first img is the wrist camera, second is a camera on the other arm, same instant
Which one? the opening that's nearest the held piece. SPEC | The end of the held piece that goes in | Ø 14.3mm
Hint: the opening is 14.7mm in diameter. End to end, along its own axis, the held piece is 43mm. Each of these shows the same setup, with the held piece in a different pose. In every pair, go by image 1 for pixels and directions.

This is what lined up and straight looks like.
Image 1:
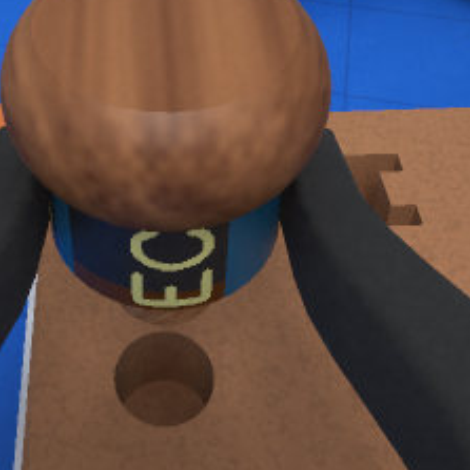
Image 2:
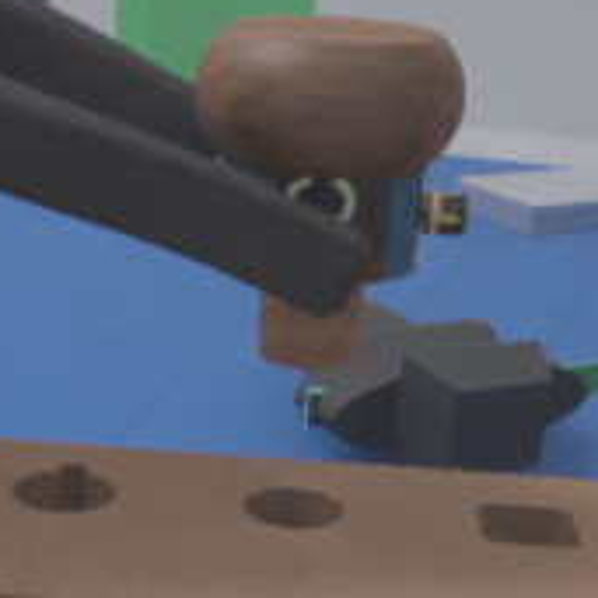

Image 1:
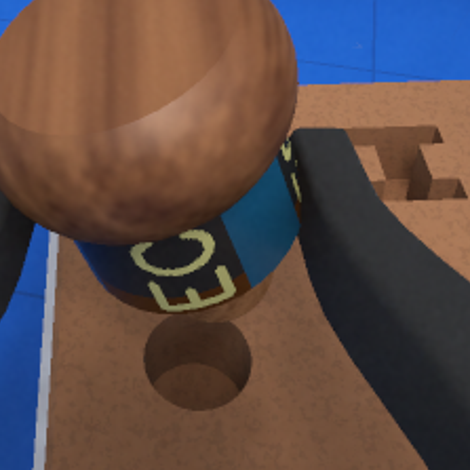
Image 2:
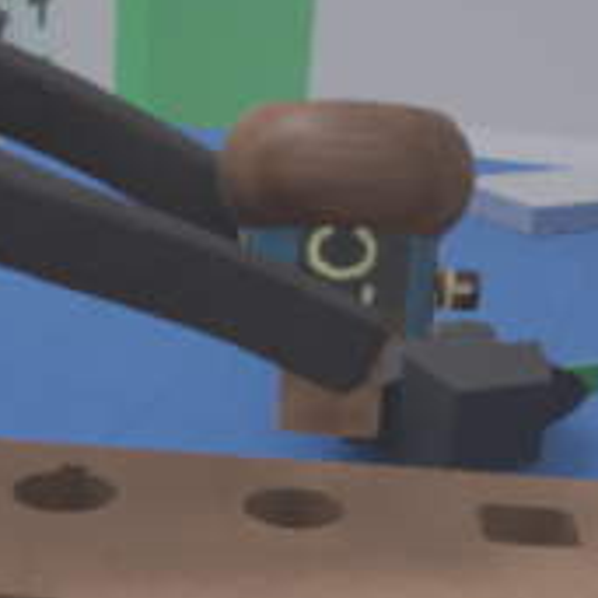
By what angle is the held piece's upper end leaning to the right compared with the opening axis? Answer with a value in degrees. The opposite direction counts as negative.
-18

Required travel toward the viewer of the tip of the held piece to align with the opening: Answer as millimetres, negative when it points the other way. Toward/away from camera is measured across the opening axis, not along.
4.0

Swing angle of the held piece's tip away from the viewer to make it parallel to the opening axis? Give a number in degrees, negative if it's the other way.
-3

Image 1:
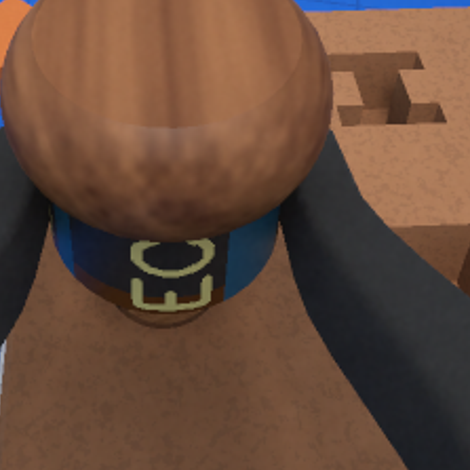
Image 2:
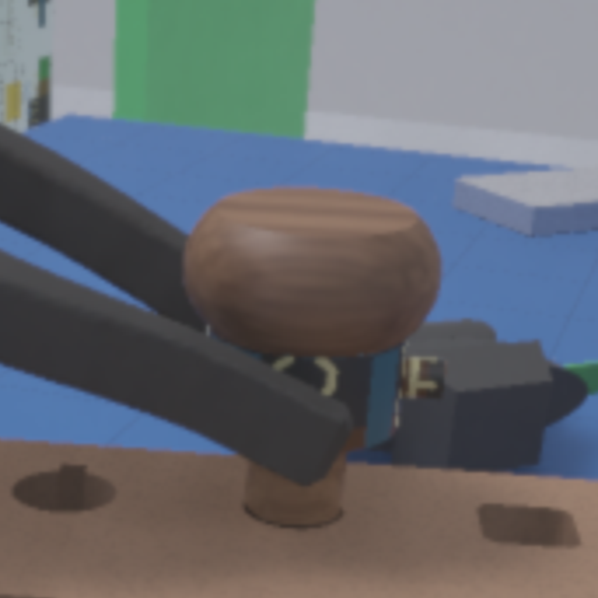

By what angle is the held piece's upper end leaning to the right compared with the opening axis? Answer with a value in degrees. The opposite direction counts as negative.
0

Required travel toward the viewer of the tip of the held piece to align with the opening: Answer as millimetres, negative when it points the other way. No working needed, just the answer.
-0.1

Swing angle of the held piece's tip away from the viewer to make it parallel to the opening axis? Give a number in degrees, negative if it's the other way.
0

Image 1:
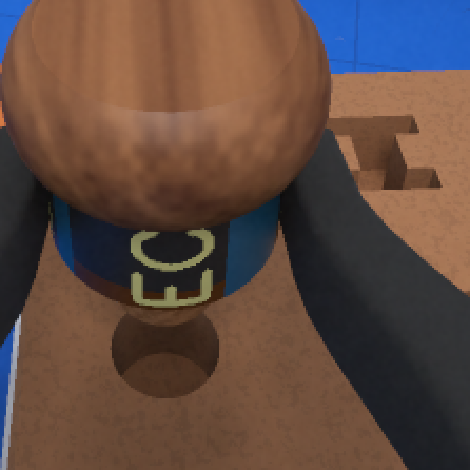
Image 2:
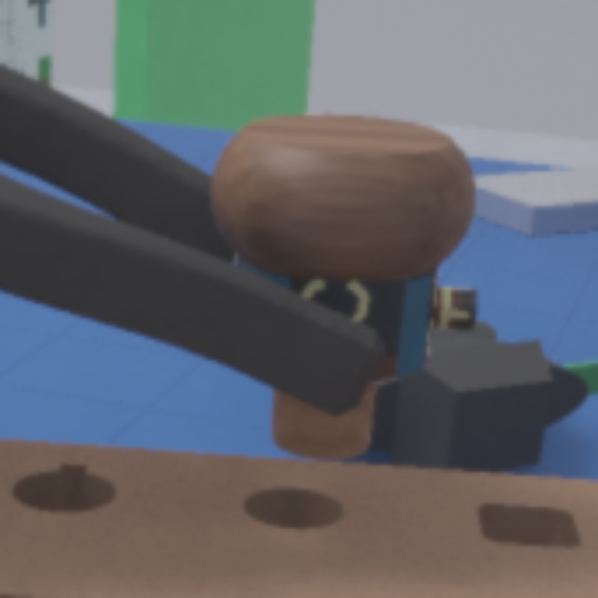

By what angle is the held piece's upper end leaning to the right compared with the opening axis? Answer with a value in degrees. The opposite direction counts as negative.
0

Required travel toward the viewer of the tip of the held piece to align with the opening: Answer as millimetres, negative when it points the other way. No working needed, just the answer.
2.9

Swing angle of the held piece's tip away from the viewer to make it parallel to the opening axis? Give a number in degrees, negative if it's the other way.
0
